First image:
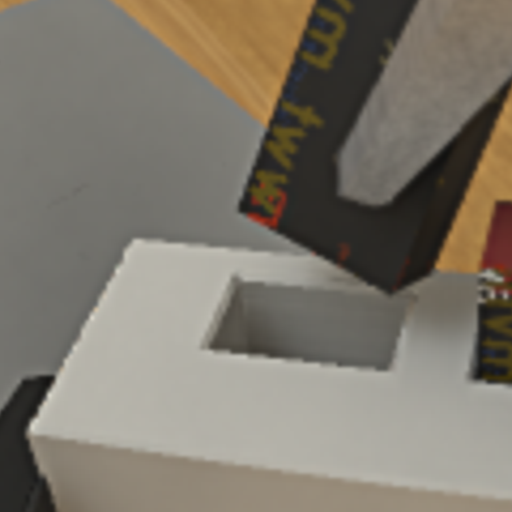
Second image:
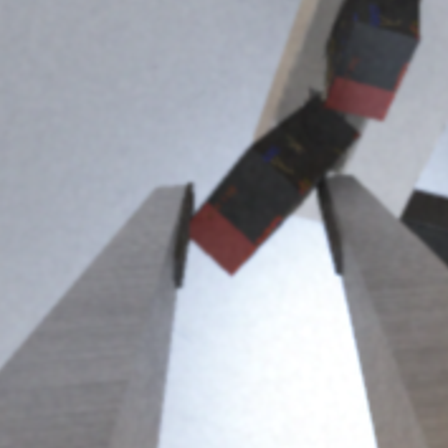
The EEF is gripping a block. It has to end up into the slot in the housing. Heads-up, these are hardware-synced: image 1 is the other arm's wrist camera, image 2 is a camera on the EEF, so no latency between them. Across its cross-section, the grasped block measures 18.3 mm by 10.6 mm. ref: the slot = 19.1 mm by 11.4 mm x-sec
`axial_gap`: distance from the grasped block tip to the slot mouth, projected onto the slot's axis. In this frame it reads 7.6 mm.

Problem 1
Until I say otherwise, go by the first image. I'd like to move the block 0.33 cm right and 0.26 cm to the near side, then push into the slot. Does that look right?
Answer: No. That move goes the wrong way. Tilt the block's tail end 25° left and 16° to the near side, pivoting on its tip. Twist it 17° counterclockwise, as seen from its tail end. Move the block 0.33 cm left and 0.26 cm to the near side. Then guide it straight in.

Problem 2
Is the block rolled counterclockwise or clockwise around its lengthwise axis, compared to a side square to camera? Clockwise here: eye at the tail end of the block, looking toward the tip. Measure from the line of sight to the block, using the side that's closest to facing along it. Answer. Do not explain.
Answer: Clockwise
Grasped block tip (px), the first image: [335, 243]
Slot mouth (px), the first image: [310, 319]
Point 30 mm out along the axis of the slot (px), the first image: [285, 68]
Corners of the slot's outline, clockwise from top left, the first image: [238, 275], [411, 293], [389, 367], [206, 345]
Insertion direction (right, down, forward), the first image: [0.02, 0.76, 0.65]
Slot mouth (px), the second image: [326, 135]
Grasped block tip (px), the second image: [308, 150]
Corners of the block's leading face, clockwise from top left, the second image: [316, 94], [362, 134], [301, 205], [257, 166]
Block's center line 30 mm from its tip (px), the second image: [243, 210]
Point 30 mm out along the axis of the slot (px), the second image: [314, 262]
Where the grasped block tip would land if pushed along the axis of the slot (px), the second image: [312, 121]
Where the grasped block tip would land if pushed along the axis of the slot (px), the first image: [340, 300]

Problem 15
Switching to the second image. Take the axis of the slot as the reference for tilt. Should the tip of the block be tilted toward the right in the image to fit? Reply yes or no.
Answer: no

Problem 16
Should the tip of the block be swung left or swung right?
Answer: It should be swung left.
